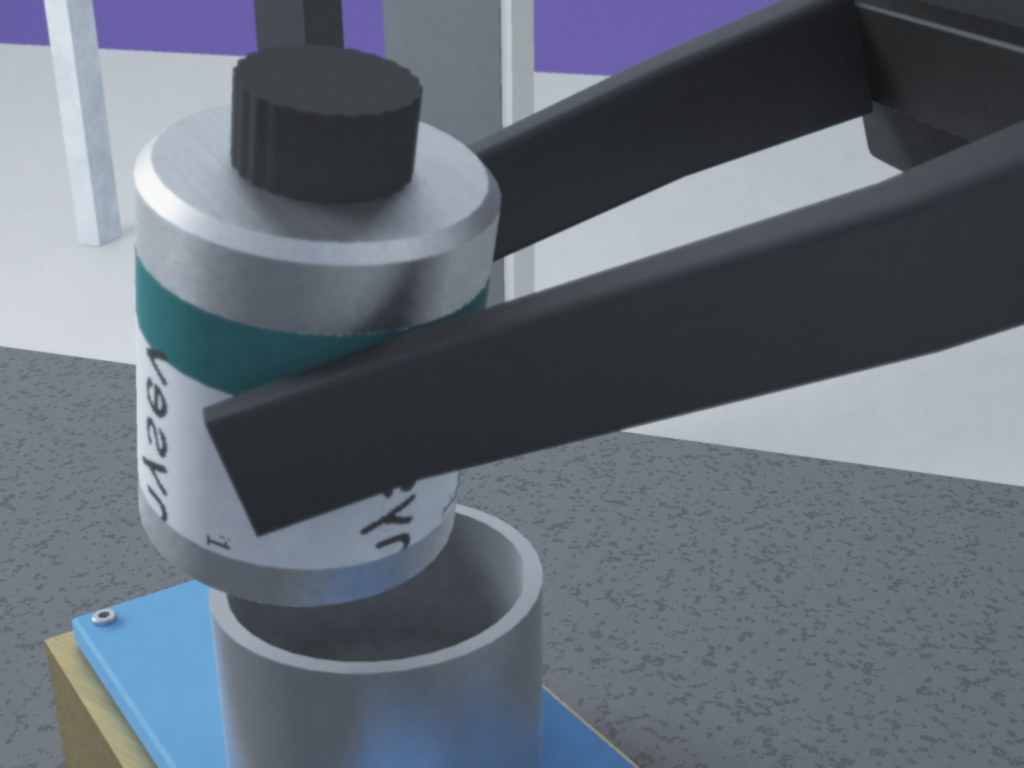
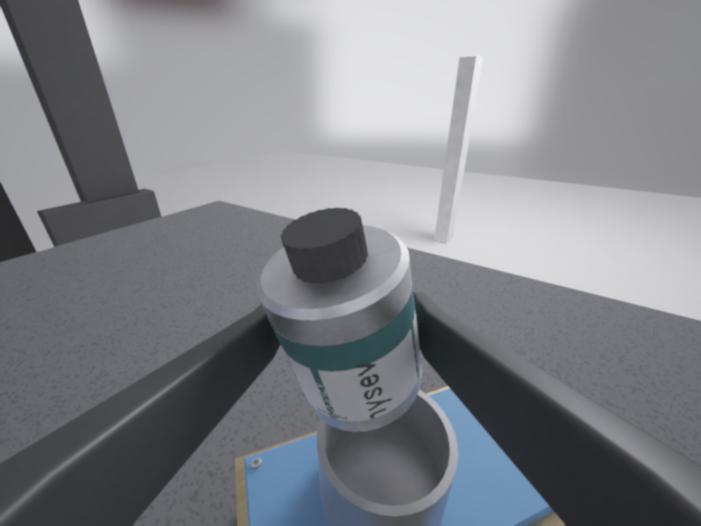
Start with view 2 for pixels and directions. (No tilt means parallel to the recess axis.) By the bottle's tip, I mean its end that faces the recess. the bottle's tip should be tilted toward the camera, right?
yes
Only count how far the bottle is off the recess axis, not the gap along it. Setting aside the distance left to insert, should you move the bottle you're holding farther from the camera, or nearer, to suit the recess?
Nearer
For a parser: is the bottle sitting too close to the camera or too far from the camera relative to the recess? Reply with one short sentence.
It is too far from the camera.
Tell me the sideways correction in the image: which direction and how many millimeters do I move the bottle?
Right, 10.8 mm
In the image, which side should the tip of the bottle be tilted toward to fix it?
Left
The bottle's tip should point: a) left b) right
a
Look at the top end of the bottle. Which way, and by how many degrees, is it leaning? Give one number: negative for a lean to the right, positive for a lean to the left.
+11°
